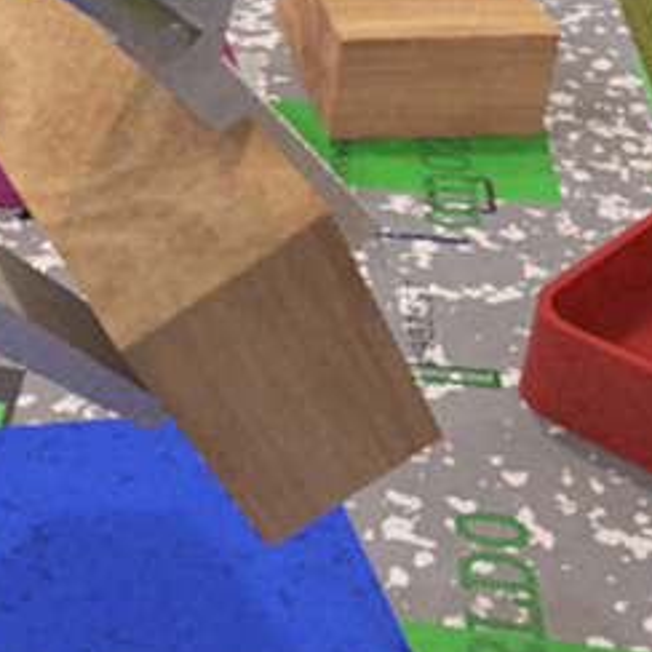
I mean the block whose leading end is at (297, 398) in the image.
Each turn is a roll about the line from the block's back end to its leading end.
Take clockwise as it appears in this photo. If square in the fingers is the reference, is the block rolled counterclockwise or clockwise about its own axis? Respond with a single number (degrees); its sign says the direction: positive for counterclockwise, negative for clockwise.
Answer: -13.8
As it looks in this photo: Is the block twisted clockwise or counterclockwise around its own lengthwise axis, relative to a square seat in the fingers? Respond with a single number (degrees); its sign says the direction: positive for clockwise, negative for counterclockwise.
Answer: 13.8
